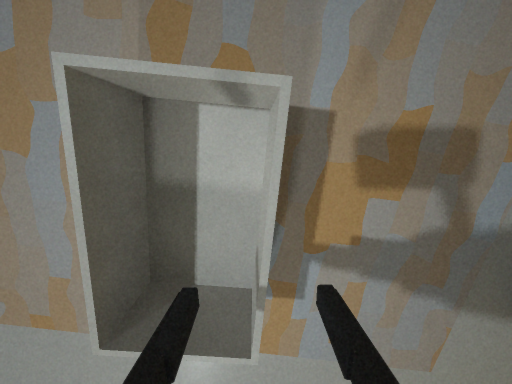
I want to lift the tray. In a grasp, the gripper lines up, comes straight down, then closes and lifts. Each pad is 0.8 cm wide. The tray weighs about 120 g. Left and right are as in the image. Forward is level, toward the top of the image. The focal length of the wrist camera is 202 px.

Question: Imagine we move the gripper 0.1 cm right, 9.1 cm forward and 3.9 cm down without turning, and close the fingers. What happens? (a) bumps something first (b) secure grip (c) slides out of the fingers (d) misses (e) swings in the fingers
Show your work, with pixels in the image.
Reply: Open fingertips: (208, 97) and (308, 95)
Their height above the table: 2.4 cm
Way in: a finger hits the tray at (188, 77).
Answer: a

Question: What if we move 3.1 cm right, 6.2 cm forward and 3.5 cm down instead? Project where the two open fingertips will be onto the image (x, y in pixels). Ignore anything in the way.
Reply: (266, 153) and (363, 151)

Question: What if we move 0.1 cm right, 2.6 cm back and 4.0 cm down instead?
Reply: (218, 285) and (296, 283)

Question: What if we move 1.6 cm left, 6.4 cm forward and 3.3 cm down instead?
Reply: (177, 150) and (277, 148)

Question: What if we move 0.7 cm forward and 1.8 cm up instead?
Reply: (184, 318) and (332, 315)

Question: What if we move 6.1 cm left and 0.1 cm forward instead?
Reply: (61, 295) and (180, 293)

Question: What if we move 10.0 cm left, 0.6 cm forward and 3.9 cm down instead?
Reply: (56, 242) and (140, 241)

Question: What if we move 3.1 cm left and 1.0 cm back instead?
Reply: (132, 316) and (247, 314)
